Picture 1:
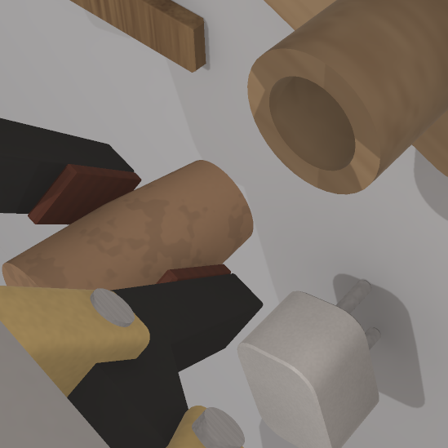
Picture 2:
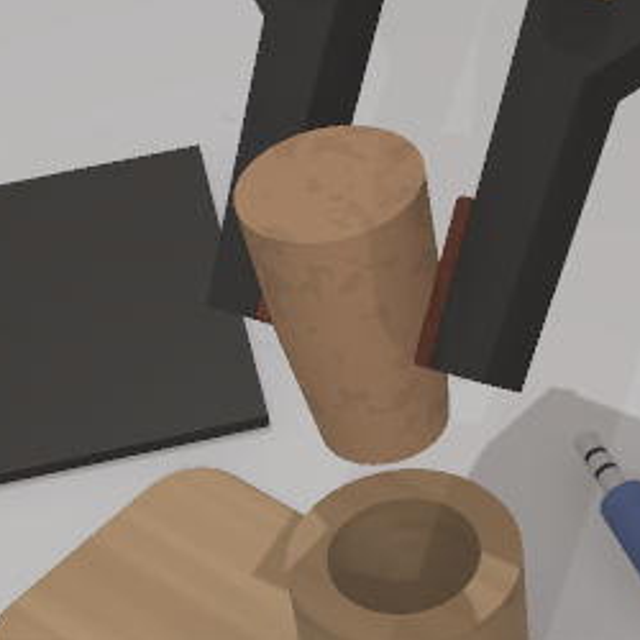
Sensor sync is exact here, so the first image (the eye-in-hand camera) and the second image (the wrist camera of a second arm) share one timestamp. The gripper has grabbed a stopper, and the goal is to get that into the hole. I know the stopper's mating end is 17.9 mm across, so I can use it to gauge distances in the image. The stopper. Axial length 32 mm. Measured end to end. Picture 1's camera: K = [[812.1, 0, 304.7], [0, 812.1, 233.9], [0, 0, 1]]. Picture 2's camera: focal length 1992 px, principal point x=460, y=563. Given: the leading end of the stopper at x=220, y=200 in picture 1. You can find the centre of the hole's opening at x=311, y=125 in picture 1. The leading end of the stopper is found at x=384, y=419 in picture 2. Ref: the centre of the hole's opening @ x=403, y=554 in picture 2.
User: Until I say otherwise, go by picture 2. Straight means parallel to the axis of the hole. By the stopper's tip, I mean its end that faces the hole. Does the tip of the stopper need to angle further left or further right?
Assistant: Further left

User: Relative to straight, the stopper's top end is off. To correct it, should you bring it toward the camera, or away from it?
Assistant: toward
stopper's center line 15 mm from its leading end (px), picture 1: x=143, y=254
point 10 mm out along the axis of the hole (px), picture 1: x=272, y=157
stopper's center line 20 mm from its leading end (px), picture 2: x=350, y=275
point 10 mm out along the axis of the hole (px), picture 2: x=396, y=496
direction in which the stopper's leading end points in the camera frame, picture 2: [0.15, 0.68, 0.72]
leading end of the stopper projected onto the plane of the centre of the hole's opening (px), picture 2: x=403, y=554
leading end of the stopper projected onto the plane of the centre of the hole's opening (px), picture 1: x=310, y=125

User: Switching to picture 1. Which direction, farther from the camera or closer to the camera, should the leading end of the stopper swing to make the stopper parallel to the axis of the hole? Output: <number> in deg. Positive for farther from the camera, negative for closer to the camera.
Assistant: 1.9

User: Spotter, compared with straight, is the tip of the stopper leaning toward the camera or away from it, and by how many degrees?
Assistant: Toward the camera, 1.9°
